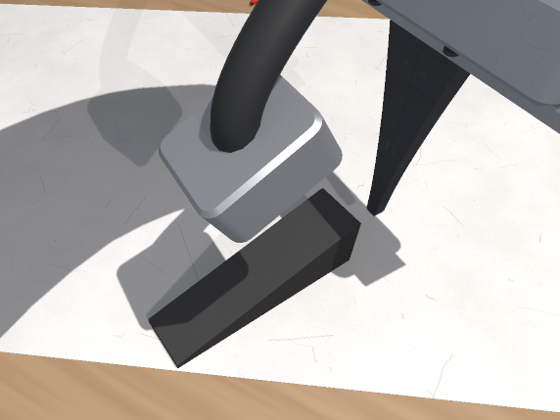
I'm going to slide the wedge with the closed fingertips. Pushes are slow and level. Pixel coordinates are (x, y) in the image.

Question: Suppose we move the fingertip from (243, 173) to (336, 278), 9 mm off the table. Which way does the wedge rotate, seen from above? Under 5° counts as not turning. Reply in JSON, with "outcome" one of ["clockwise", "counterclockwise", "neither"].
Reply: {"outcome": "clockwise"}
